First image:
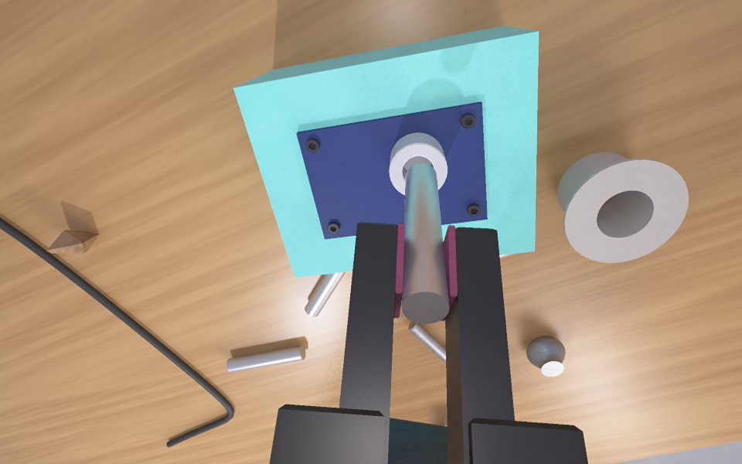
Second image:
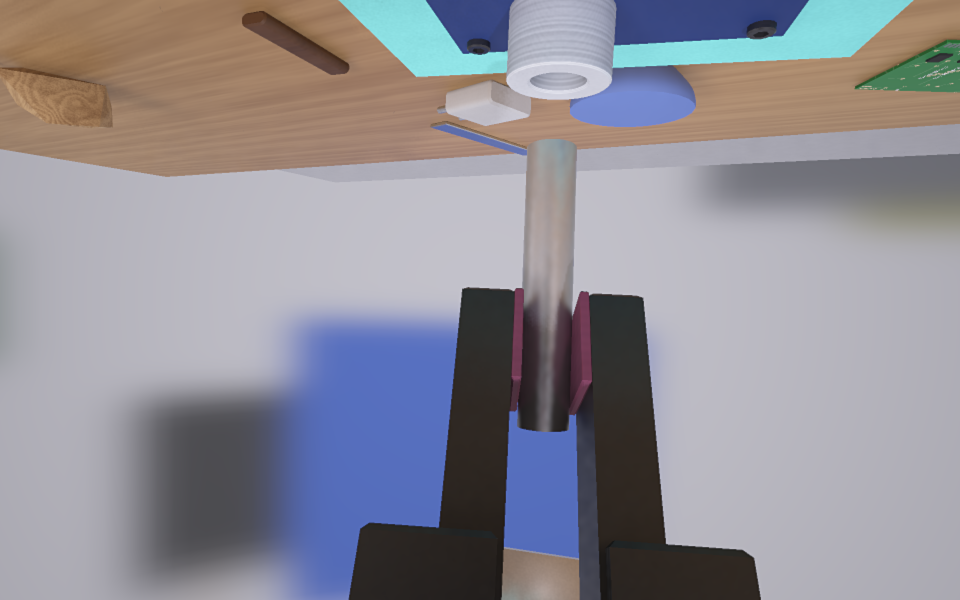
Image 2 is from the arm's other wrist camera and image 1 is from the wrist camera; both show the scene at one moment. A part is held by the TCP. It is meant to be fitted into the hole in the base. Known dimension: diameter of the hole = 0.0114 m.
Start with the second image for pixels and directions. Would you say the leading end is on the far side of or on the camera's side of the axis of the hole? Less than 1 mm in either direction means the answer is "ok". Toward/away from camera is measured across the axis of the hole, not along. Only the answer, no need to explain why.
far side

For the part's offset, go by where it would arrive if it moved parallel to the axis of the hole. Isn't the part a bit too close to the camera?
No

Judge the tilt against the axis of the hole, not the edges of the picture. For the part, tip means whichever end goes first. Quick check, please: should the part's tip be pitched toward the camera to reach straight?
Yes

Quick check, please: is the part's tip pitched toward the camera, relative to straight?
No

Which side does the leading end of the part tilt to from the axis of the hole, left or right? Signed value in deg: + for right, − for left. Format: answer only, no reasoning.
-1

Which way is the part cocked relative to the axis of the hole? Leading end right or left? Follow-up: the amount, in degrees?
1° left

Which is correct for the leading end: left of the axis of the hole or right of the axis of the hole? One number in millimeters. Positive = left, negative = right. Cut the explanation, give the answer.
1
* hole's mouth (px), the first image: (418, 171)
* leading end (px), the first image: (421, 177)
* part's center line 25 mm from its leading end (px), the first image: (422, 221)
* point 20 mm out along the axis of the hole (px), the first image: (420, 194)
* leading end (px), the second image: (551, 148)
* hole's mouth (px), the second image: (558, 83)
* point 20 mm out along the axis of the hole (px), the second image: (552, 184)
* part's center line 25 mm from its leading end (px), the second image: (548, 267)
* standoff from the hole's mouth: 12 mm
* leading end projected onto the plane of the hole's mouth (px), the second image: (555, 88)
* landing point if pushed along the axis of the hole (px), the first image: (419, 164)
